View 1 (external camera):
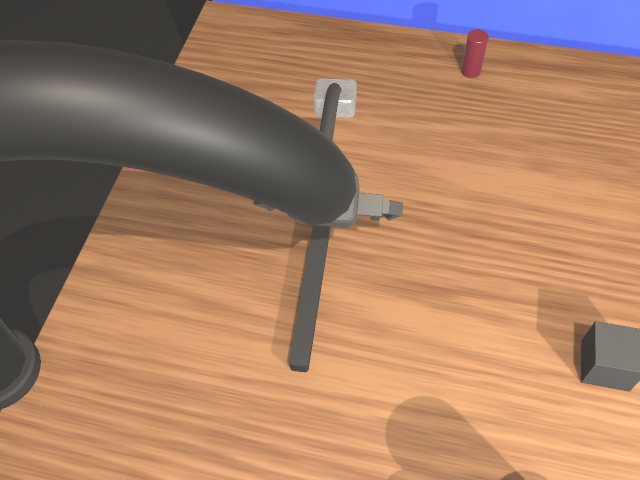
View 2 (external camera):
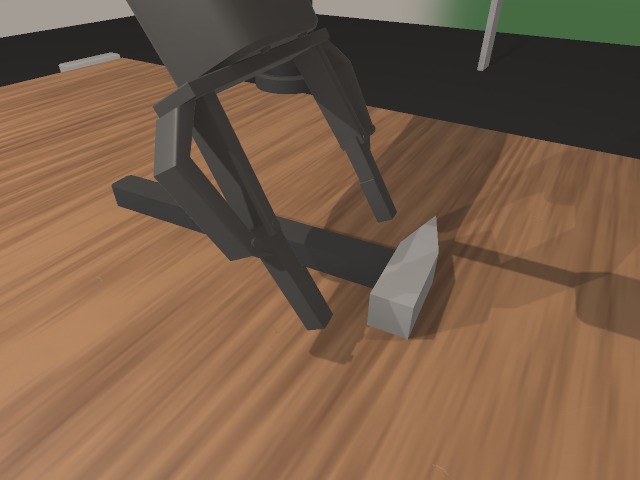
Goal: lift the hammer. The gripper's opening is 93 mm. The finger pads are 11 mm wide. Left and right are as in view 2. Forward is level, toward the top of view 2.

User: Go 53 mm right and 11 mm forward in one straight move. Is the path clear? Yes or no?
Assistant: No
